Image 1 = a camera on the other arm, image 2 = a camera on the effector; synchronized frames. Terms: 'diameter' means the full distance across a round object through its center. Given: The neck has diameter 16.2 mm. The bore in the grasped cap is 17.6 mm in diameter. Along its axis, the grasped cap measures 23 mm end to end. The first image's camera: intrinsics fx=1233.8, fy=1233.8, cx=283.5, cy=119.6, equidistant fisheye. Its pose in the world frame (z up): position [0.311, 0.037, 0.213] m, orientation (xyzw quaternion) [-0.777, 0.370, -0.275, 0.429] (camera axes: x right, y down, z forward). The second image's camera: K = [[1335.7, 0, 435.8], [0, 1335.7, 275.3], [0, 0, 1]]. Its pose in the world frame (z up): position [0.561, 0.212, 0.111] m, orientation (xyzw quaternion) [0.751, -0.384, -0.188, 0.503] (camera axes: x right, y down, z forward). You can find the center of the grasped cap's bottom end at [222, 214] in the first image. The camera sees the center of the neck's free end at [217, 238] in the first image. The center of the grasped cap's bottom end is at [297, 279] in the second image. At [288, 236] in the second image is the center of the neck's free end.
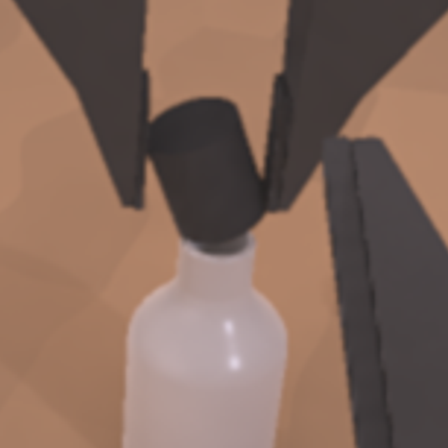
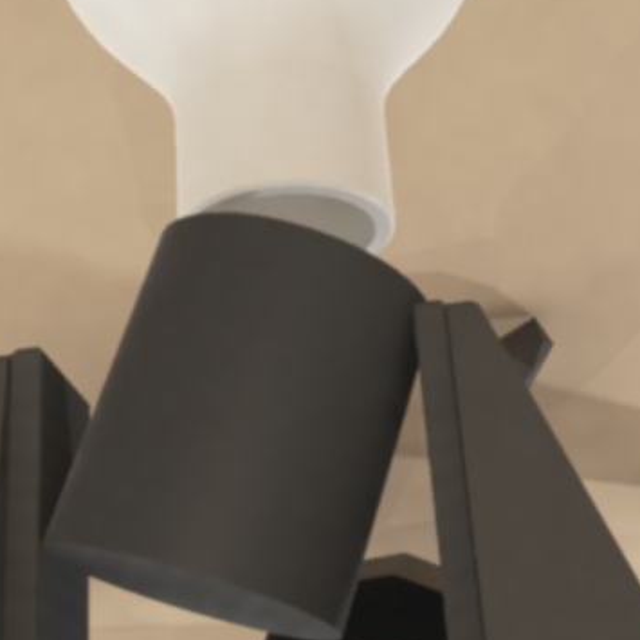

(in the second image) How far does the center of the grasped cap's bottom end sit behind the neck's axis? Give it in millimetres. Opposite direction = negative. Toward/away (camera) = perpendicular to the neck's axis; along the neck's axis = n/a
-2.2
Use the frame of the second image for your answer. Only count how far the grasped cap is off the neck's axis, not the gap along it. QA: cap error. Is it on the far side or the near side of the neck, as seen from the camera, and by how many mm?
Near side, 2.2 mm
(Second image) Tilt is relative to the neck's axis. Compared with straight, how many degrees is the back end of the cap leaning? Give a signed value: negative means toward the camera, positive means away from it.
+3°
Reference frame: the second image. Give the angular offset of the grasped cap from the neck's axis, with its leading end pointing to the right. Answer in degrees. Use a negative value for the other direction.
+21
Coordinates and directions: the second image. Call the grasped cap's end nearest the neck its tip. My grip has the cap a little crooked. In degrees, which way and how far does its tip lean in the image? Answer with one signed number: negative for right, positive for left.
-21°
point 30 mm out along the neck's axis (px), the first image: [230, 114]
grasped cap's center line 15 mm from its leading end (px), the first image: [202, 157]
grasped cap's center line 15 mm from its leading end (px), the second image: [232, 475]
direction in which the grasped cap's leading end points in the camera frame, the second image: [0.26, -0.89, 0.38]
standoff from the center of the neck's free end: 4.7 mm
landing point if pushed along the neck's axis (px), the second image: [294, 222]
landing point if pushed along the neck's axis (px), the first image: [220, 232]
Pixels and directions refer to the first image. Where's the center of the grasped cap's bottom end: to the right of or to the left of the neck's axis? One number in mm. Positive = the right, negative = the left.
+0.5
